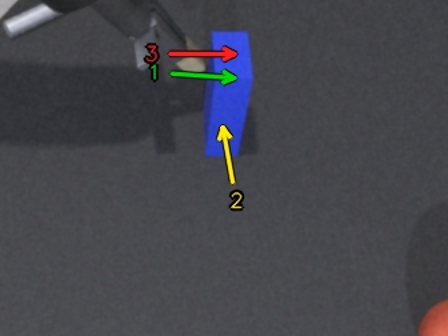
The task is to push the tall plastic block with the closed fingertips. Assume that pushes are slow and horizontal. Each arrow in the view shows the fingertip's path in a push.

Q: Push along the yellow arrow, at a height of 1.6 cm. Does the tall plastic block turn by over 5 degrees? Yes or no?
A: No
